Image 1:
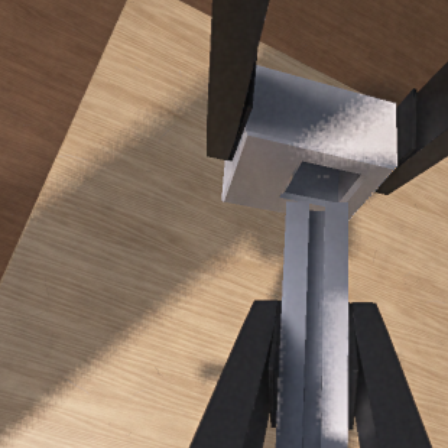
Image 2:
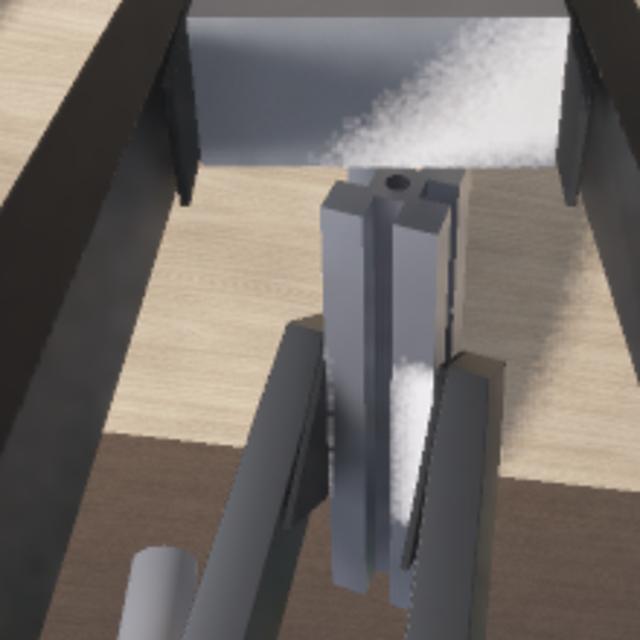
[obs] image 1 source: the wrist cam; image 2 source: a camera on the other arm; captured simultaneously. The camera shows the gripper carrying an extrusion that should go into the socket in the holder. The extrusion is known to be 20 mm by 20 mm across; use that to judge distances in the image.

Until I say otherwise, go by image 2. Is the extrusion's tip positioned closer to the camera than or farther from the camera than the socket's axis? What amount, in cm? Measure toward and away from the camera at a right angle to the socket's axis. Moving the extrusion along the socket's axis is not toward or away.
0.46 cm closer
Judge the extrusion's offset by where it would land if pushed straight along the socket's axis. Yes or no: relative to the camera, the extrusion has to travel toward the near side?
No
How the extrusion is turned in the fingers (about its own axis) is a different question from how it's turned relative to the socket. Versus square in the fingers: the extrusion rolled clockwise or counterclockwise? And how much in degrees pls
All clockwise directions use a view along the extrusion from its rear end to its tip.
0 deg
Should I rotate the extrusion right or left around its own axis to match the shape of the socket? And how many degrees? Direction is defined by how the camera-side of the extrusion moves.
19 deg right
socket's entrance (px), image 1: [321, 187]
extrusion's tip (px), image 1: [317, 217]
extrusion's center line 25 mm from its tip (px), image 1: [315, 285]
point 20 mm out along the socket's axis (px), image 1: [320, 237]
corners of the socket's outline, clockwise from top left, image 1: [302, 164], [362, 177], [338, 206], [284, 196]
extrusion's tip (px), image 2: [397, 182]
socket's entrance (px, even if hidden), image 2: [416, 94]
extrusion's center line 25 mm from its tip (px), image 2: [396, 293]
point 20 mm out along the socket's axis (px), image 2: [414, 189]
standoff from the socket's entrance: 1.48 cm
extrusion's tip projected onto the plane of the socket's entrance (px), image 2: [398, 109]
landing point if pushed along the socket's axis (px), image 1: [318, 179]
